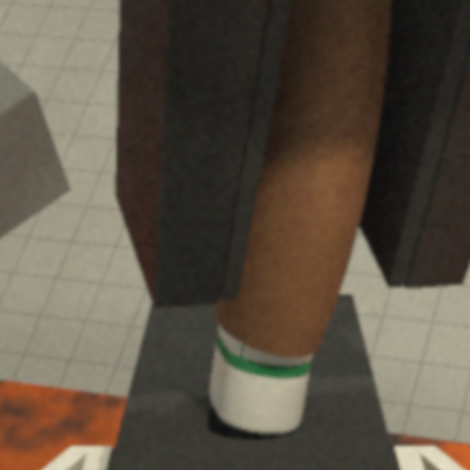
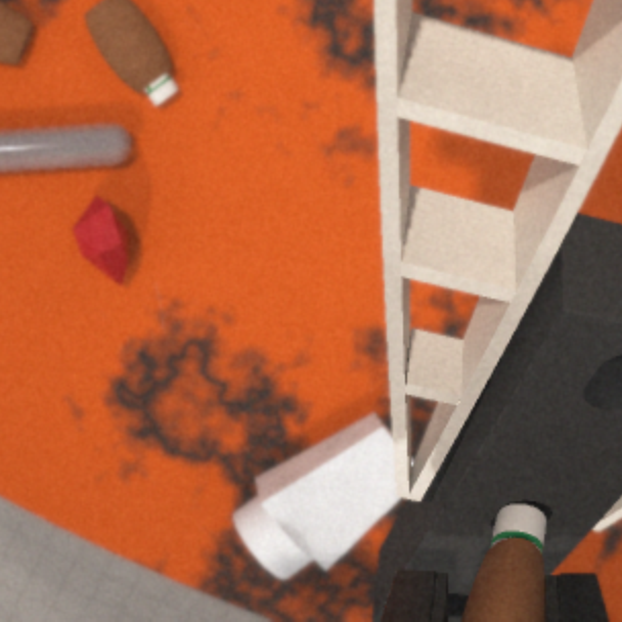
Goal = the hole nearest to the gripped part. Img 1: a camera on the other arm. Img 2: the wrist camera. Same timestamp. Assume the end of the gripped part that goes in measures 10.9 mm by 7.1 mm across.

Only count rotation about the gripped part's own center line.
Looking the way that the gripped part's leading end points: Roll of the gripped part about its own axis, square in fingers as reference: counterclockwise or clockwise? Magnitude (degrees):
Clockwise, 6°
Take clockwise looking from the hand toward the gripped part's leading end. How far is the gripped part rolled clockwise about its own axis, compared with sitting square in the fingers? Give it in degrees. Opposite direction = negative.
6
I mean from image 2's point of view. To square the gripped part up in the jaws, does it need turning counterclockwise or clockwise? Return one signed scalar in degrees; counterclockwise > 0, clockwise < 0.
6
